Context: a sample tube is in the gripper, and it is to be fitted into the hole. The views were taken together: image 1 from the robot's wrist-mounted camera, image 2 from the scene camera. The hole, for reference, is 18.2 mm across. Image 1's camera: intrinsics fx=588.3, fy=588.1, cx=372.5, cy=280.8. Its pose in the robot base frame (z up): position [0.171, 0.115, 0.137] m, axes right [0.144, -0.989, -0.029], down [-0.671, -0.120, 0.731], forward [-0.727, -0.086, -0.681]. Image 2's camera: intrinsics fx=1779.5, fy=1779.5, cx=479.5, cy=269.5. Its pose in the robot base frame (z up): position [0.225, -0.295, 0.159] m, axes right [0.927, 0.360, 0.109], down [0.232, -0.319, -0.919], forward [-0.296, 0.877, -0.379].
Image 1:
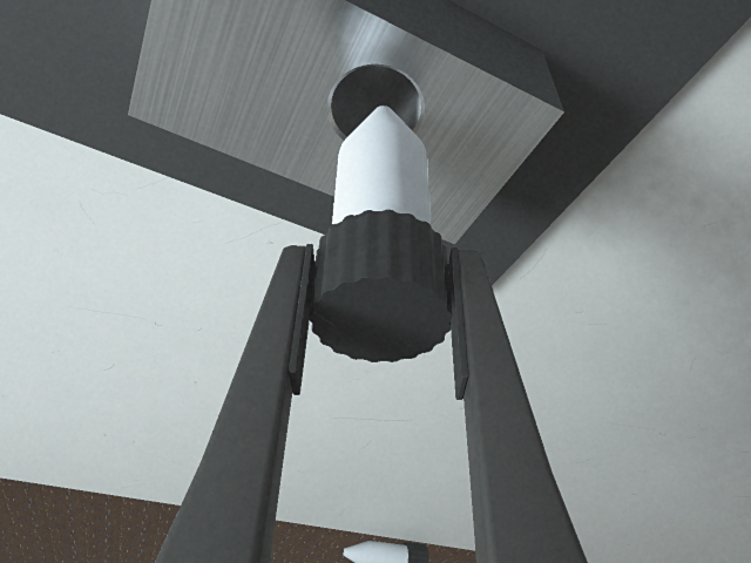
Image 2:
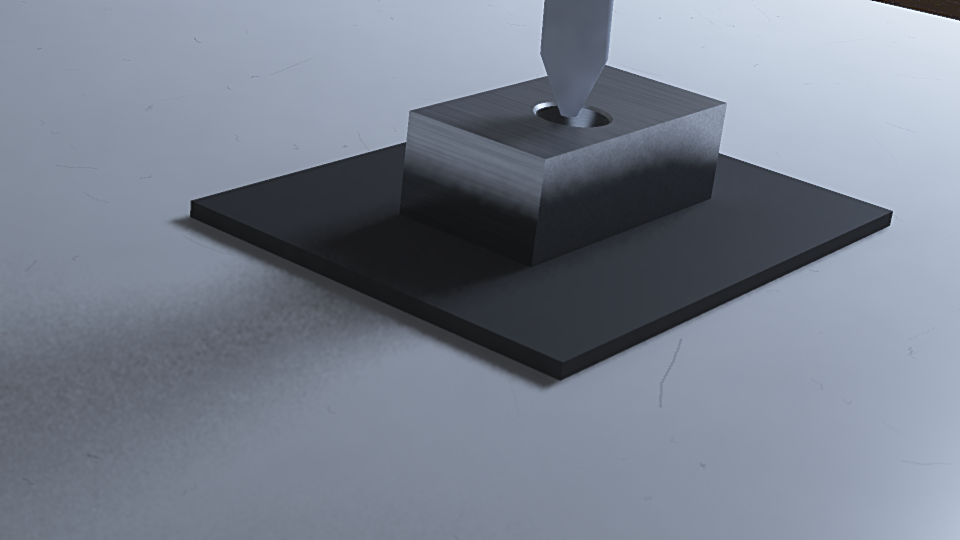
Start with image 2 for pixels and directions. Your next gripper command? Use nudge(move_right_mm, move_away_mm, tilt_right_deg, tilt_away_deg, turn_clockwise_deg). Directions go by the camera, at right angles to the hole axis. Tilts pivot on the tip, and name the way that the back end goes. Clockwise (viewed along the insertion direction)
nudge(1.0, 1.4, 3, 0, 0)
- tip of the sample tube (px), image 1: (383, 114)
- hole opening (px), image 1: (375, 110)
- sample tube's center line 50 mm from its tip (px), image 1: (380, 310)
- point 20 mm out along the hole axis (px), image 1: (372, 170)
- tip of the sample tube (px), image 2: (568, 114)
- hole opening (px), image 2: (573, 114)
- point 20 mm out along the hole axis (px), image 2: (583, 35)
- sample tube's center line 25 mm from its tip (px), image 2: (577, 14)
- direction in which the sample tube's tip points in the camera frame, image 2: [-0.07, 0.92, 0.38]
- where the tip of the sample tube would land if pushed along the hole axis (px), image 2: (568, 115)
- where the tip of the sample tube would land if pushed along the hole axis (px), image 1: (383, 114)

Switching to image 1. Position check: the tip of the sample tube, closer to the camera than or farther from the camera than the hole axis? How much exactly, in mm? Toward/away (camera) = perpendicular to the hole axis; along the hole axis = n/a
farther, 1 mm
